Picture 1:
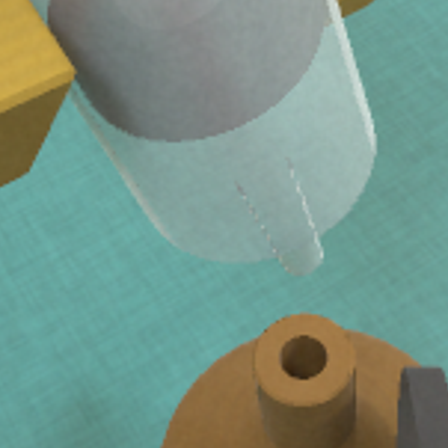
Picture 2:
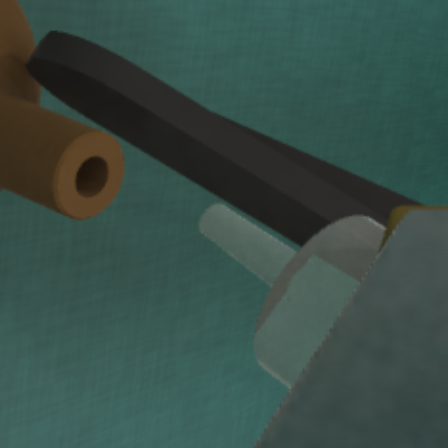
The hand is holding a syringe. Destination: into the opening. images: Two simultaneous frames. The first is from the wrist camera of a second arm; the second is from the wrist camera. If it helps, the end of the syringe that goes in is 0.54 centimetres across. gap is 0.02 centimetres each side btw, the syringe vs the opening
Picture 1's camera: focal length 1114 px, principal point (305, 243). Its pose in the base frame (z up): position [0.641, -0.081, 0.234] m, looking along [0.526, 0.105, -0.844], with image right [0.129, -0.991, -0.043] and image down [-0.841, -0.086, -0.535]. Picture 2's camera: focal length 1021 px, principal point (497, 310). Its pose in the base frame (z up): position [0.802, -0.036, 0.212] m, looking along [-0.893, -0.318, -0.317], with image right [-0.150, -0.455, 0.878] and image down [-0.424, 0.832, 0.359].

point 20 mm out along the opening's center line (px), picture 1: (294, 269)
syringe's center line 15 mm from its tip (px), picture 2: (300, 281)
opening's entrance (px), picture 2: (92, 177)
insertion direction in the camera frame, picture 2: [-0.88, -0.36, 0.32]
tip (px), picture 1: (302, 257)
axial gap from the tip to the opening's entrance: 20.1 mm
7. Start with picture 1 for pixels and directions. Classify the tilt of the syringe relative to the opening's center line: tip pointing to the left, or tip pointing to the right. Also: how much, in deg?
right, 11°
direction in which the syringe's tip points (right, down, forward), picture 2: [-0.79, -0.52, 0.32]
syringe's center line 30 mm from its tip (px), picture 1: (216, 73)
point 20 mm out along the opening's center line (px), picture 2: (213, 228)
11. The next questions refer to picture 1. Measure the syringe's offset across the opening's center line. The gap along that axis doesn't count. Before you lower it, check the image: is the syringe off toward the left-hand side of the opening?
No
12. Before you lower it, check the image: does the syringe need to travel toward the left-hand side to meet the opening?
Yes
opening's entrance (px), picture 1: (303, 357)
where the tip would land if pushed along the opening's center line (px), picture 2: (89, 167)
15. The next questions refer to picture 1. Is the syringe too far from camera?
Yes
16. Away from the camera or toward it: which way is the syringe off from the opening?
away
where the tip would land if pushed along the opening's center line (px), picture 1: (310, 347)
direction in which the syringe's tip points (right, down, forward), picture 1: [0.23, 0.50, 0.84]
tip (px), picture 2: (212, 218)
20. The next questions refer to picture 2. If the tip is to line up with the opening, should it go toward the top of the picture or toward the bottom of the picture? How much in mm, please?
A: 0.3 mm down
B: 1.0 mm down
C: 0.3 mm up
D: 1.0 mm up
B
